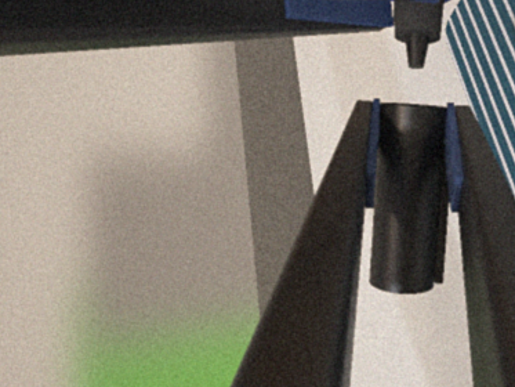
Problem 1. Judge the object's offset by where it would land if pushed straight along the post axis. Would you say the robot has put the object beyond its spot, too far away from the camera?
No
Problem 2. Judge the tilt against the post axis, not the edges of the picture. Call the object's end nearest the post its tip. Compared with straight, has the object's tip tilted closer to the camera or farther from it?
Closer to the camera.
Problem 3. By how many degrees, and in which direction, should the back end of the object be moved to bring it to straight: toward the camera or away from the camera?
14°, toward the camera
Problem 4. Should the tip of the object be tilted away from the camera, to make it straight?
Yes
